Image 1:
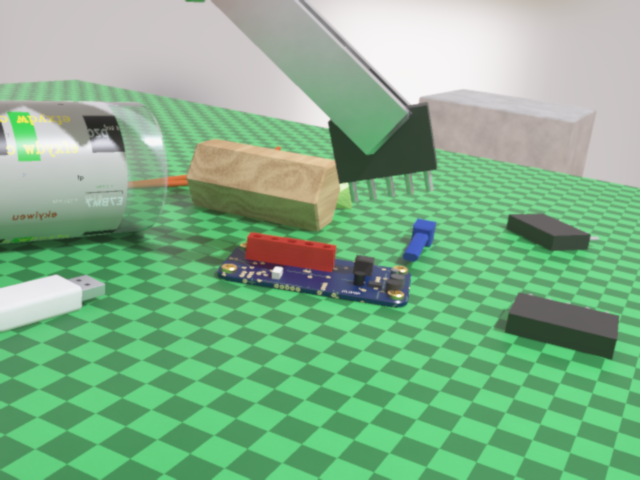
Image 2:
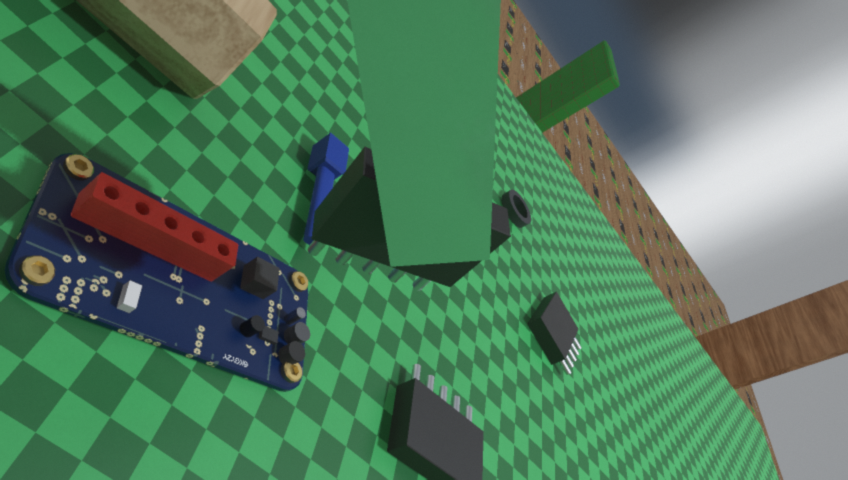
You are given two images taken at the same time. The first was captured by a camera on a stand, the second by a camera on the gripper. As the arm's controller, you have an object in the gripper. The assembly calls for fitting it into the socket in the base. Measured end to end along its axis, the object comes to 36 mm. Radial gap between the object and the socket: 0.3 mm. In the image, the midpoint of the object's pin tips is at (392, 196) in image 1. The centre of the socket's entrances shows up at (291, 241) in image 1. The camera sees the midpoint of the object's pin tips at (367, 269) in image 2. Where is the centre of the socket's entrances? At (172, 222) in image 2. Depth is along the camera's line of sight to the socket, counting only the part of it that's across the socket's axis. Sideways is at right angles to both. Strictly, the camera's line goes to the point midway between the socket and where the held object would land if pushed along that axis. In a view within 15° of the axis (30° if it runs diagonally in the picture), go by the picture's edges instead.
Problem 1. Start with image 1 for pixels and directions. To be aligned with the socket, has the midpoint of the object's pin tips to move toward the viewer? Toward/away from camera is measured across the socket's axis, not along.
No
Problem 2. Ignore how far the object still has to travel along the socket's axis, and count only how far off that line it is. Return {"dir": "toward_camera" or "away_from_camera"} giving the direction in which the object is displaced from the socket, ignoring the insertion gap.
{"dir": "toward_camera"}
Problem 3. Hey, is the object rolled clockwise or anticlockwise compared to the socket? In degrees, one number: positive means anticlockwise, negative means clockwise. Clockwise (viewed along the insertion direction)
-1
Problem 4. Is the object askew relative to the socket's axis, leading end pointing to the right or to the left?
Right
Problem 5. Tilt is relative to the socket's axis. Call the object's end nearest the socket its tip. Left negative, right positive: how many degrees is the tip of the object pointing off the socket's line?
17°
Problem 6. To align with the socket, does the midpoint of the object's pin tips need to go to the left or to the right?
Left
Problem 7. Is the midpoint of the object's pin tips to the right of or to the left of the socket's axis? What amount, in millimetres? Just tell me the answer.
Right, 41.0 mm
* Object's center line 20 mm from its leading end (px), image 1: (384, 149)
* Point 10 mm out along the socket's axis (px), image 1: (294, 219)
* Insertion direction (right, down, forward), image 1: [-0.11, 0.95, 0.30]
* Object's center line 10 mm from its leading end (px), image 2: (385, 250)
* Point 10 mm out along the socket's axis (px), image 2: (195, 204)
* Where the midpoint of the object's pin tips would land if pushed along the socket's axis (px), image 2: (295, 310)
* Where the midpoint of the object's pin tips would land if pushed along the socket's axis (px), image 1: (382, 261)
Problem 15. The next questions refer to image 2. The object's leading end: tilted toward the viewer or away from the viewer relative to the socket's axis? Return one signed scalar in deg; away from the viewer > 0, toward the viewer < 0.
12
